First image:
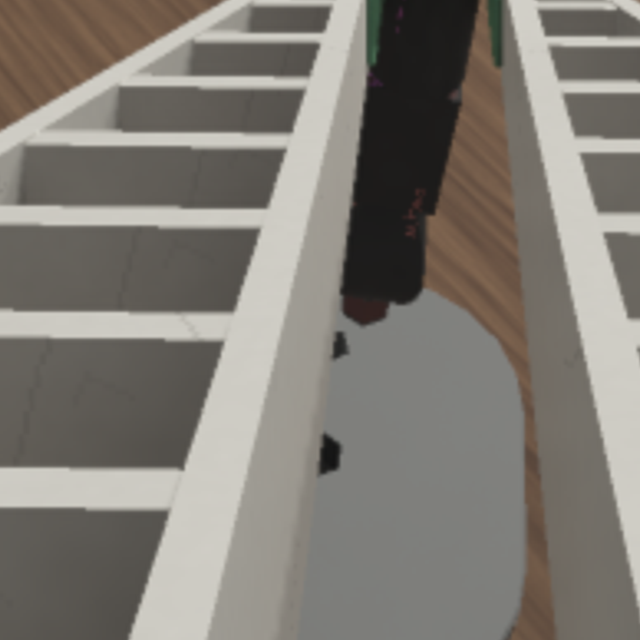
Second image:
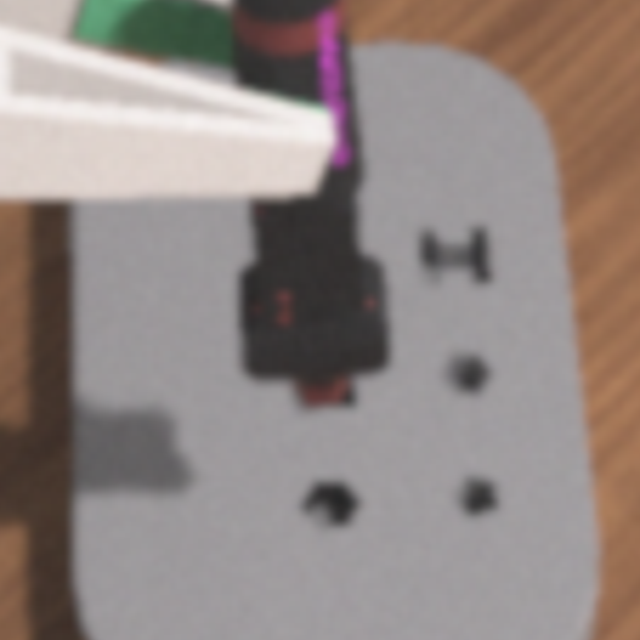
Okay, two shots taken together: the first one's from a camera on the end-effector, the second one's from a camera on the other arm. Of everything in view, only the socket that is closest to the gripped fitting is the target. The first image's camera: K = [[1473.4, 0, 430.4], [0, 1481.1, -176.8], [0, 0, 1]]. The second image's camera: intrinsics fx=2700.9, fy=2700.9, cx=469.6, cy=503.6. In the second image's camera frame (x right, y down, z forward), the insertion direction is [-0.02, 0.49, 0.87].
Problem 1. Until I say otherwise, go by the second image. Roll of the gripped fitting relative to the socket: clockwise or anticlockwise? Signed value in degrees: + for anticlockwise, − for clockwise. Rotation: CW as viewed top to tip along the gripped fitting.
0

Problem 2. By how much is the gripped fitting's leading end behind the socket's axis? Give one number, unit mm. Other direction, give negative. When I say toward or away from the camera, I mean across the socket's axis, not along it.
-1.3

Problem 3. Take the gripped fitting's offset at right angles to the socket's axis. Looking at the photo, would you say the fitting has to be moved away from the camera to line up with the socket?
Yes

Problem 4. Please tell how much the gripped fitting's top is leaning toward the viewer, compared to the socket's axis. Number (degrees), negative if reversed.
-1

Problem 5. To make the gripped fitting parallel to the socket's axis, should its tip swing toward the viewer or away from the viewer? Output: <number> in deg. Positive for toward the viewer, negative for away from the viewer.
-1
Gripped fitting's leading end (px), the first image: (363, 309)
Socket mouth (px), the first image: (316, 452)
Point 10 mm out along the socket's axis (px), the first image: (329, 394)
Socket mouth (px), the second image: (330, 504)
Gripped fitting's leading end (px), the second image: (320, 391)
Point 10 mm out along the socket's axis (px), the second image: (327, 455)
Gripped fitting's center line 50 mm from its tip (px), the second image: (291, 50)
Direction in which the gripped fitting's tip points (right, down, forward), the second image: [0.00, 0.51, 0.86]
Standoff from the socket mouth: 24.3 mm
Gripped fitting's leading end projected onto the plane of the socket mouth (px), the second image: (327, 516)
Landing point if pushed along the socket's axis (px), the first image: (327, 457)

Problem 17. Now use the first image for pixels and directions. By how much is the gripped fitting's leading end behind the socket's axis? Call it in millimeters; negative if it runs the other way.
-0.2
